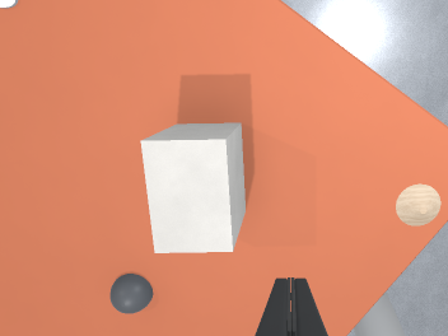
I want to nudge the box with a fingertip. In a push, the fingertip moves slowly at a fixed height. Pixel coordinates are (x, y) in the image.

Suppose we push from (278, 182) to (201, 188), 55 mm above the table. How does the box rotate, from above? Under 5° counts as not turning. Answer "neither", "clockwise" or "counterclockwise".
neither
